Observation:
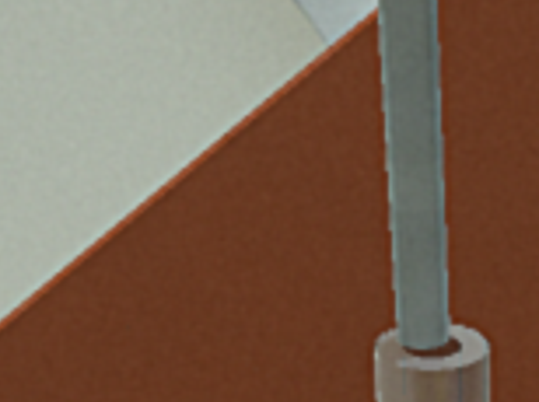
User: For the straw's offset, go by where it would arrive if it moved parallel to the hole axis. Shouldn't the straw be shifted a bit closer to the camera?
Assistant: Yes
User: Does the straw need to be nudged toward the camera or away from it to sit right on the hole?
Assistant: Toward it
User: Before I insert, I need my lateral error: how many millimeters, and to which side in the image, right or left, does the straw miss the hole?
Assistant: 0.7 mm, left
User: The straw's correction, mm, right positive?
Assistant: 0.7 mm
